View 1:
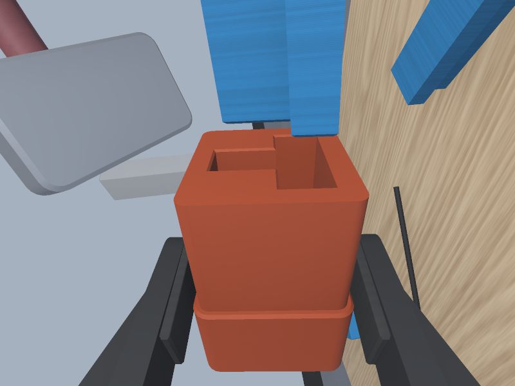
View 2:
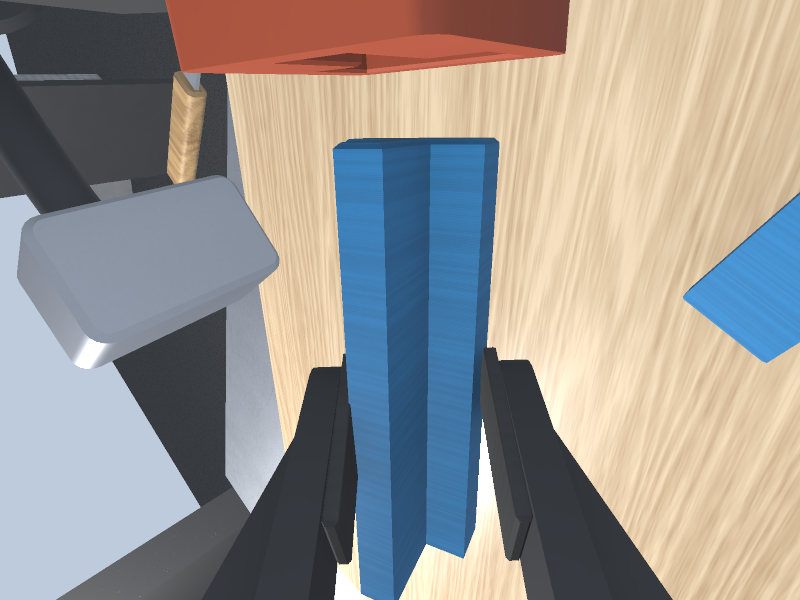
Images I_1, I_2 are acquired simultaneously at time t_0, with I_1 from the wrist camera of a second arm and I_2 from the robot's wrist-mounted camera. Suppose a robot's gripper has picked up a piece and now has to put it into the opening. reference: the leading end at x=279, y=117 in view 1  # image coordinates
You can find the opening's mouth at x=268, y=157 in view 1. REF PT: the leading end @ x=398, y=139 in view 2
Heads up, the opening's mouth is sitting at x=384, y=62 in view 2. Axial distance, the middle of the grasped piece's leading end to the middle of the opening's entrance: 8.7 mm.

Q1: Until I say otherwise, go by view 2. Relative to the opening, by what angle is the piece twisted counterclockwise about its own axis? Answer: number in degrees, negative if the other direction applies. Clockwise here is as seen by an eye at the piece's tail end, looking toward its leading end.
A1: -9.0
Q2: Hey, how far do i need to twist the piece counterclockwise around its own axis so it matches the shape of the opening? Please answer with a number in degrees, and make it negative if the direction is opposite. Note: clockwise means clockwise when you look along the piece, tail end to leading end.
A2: 9.0
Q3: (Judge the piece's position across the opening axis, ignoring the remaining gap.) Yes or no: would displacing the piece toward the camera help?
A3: Yes
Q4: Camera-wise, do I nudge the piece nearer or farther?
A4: nearer
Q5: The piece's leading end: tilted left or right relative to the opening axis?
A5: right
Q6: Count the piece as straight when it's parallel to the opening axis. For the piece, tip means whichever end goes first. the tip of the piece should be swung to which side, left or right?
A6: left
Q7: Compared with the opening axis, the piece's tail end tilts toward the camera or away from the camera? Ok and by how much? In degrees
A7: toward, 2.7°
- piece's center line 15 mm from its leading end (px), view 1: x=273, y=28
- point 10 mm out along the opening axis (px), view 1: x=267, y=110
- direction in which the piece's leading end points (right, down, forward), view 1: [0.11, 0.83, 0.55]
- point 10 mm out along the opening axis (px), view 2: x=389, y=152
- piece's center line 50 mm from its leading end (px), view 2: x=402, y=456
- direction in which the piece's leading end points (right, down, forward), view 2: [-0.01, -0.93, -0.36]
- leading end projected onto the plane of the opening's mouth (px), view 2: x=394, y=63
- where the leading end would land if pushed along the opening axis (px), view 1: x=279, y=157
